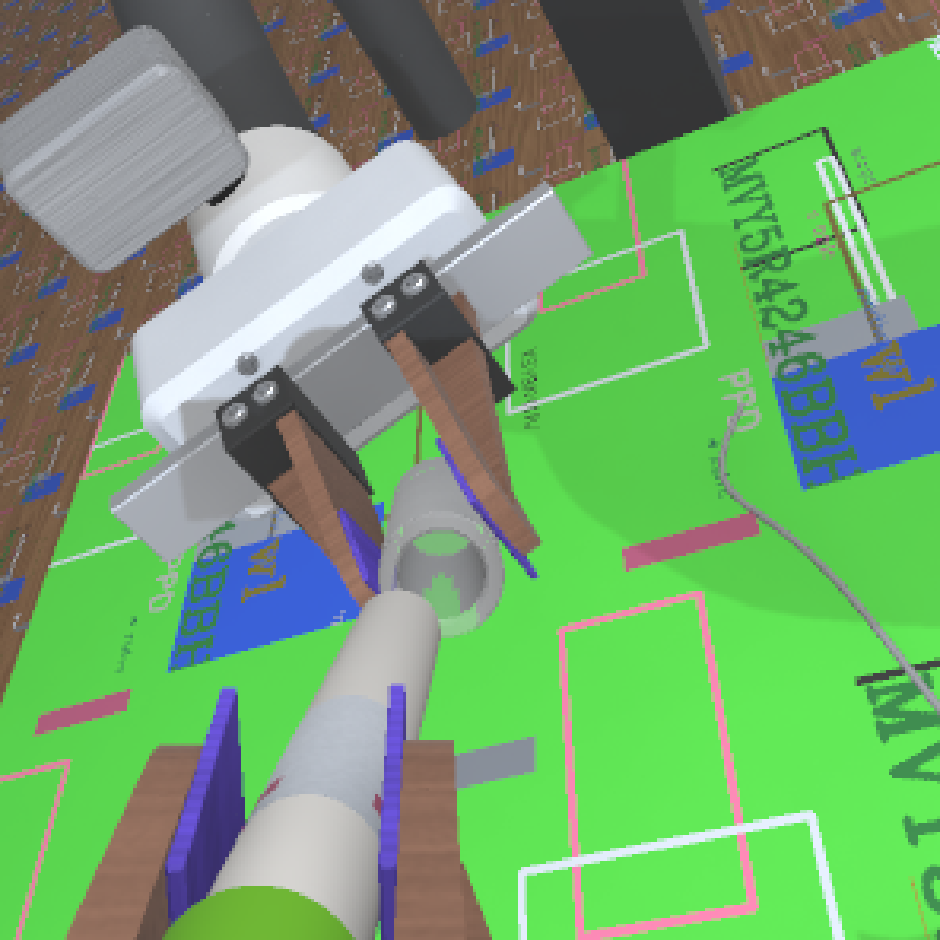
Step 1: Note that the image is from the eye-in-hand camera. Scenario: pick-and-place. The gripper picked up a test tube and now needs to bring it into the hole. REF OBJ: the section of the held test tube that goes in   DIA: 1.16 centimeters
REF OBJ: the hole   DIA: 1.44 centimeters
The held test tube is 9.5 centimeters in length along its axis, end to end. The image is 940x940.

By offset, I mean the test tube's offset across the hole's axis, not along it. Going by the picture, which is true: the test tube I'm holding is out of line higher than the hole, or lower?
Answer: higher

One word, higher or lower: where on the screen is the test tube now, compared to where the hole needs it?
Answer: higher

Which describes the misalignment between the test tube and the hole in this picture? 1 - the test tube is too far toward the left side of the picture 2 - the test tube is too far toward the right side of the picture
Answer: 1

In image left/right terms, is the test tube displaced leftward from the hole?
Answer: Yes

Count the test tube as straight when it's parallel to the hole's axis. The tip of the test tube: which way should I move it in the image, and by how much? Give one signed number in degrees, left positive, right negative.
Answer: 3°

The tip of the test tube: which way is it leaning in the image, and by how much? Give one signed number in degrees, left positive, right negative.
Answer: -3°

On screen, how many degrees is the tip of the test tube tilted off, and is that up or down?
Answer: 3°, down
